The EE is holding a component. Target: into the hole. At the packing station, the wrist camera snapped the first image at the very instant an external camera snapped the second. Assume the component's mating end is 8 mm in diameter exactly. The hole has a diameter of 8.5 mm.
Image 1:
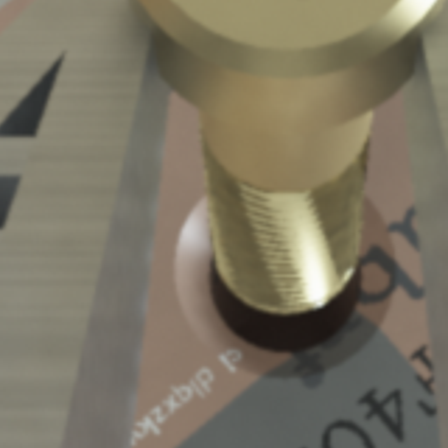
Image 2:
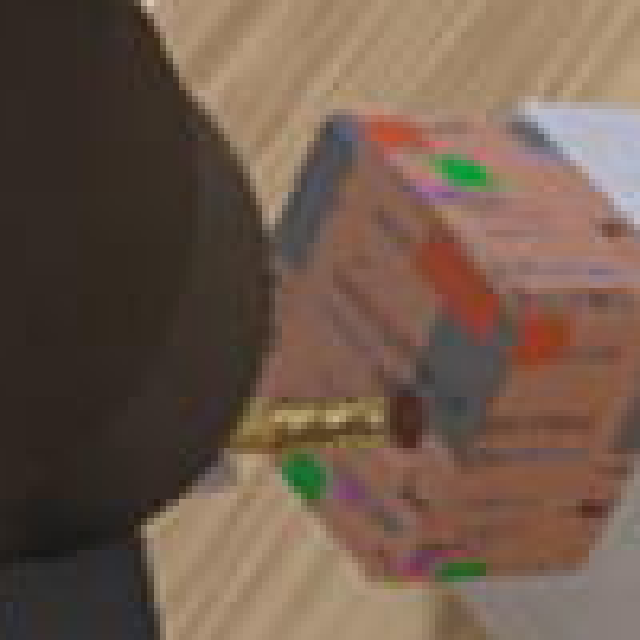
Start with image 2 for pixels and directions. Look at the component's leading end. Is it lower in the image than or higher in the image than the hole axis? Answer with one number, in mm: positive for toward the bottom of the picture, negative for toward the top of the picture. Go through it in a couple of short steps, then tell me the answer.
Leading end at [372, 423], hole at [397, 422]
Gap along the axis ≈ 4.6 mm
Pushed straight in, it lands at [397, 423]
Its miss has a component of 0.3 px toward the bottom of the picture
Scale that way ≈ 7.01 px/mm
Offset = 0.3 / 7.01 = 0.0 mm
=> 0.0
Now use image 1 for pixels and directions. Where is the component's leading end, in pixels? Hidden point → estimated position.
[284, 242]
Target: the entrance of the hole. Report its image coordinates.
[285, 267]
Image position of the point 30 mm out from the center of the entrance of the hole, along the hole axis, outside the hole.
[285, 74]
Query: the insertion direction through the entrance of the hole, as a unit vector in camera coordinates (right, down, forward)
[0.00, 0.46, 0.89]
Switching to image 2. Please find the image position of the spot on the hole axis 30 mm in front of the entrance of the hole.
[232, 427]
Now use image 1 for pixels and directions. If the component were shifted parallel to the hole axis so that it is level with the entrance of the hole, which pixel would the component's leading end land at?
[284, 266]
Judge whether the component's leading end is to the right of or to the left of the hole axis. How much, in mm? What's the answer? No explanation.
0.0 mm
